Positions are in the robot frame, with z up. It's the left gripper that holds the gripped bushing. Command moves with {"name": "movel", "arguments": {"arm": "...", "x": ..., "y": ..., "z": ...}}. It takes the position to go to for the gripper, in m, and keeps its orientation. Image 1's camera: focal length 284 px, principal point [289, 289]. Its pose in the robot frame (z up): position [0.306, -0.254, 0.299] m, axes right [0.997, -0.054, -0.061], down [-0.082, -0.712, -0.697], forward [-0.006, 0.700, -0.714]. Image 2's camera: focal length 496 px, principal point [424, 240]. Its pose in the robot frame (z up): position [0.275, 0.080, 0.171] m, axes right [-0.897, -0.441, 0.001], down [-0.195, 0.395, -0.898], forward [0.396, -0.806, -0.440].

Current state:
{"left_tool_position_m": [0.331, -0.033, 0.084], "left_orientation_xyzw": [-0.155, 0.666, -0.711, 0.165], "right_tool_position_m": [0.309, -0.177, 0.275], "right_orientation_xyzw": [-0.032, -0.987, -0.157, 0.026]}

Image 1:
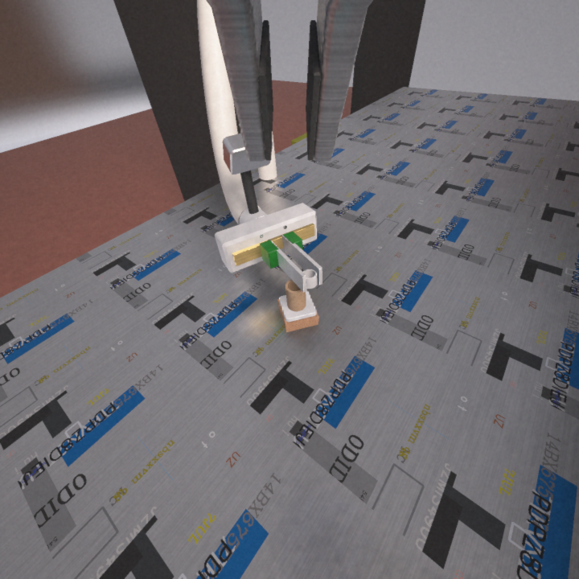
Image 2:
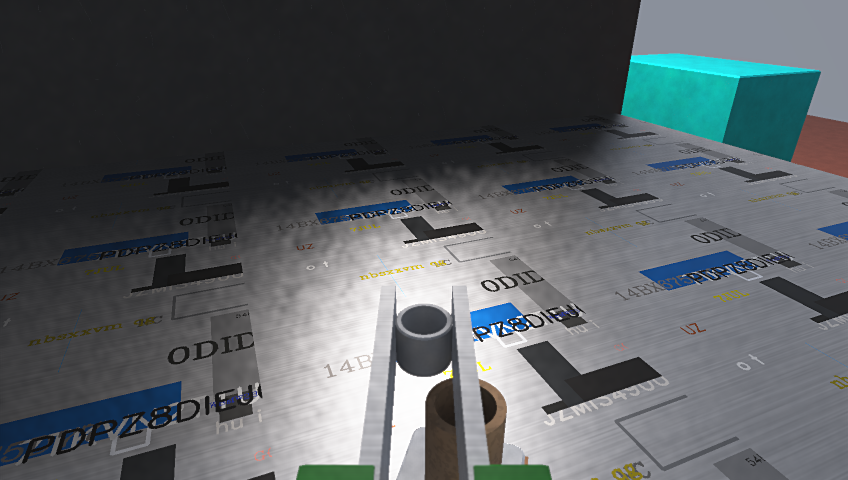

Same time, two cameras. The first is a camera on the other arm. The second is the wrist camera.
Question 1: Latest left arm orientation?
[-0.155, 0.666, -0.711, 0.165]
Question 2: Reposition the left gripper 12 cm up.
{"name": "movel", "arguments": {"arm": "left", "x": 0.331, "y": -0.033, "z": 0.204}}
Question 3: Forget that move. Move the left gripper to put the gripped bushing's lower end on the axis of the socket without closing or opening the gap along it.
{"name": "movel", "arguments": {"arm": "left", "x": 0.315, "y": -0.027, "z": 0.084}}
